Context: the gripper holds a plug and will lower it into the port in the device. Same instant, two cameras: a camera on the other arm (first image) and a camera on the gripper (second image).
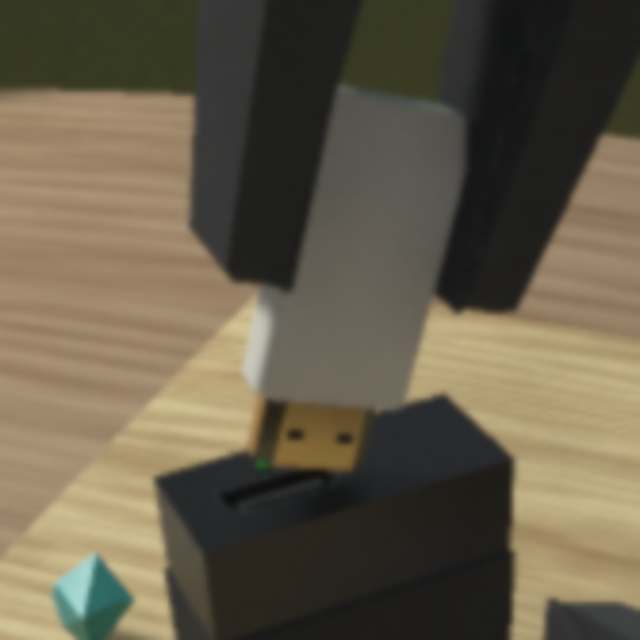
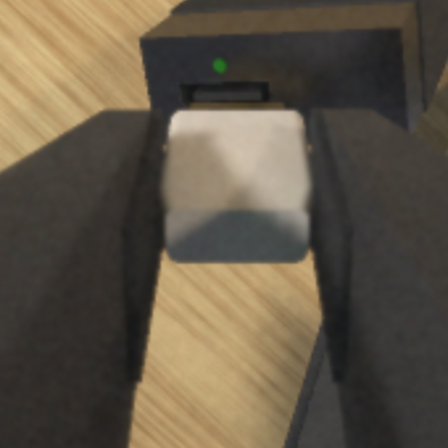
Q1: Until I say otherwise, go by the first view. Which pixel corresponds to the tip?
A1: (306, 460)
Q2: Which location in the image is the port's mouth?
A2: (280, 488)
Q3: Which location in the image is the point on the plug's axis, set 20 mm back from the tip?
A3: (343, 304)
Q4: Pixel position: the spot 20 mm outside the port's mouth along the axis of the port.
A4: (267, 342)
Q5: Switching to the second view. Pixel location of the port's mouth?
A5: (225, 98)
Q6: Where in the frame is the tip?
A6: (237, 116)
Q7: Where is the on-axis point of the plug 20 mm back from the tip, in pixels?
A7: (237, 161)
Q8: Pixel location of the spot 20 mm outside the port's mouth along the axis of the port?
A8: (179, 147)
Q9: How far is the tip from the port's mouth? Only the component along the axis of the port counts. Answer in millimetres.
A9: 3.9 mm
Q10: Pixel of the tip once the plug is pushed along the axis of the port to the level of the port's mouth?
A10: (244, 107)
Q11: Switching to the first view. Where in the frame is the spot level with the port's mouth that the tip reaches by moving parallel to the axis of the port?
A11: (308, 487)
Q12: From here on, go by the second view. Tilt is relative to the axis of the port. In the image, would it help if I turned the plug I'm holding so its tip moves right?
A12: Yes
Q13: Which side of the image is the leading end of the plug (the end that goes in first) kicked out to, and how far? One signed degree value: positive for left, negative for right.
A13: 18°
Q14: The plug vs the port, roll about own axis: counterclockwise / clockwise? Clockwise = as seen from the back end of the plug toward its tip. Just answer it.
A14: clockwise
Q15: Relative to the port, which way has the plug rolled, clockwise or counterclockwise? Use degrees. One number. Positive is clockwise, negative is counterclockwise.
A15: 7
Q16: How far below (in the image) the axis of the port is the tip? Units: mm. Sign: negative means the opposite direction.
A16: 1.1
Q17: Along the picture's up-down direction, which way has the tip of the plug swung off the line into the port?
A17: Downward
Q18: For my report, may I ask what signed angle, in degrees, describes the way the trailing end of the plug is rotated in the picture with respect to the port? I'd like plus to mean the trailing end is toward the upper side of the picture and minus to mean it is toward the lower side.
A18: +4°
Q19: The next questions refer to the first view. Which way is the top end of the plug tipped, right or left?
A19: It's tipped right.
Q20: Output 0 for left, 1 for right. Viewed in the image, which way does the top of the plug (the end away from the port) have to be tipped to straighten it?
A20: 0
